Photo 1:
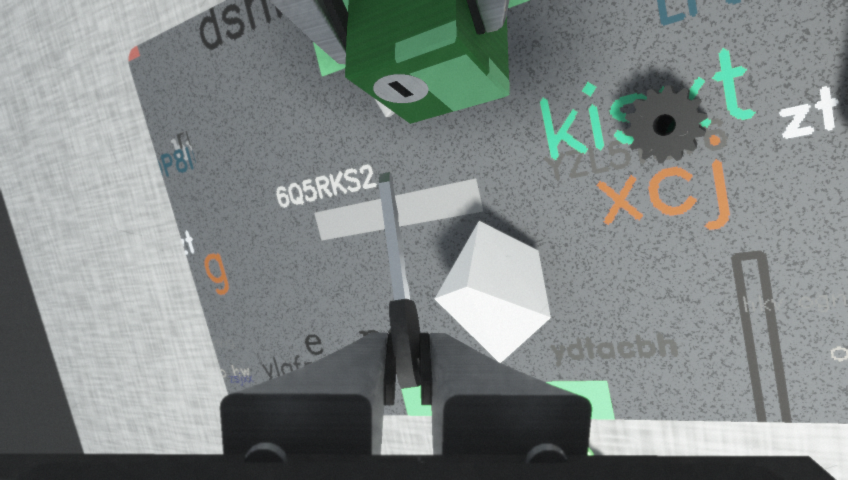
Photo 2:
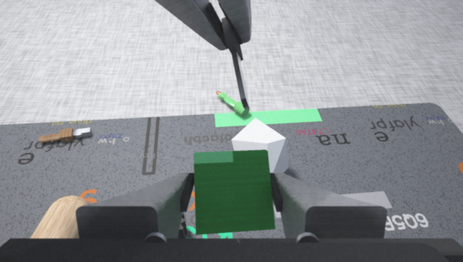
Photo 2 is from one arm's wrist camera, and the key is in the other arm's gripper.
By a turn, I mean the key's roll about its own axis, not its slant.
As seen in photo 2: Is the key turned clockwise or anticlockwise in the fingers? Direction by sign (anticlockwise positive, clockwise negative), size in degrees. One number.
-9.3

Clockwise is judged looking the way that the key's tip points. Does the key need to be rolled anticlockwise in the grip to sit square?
no

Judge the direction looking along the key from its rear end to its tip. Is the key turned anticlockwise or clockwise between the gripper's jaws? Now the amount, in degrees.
9.3° anticlockwise
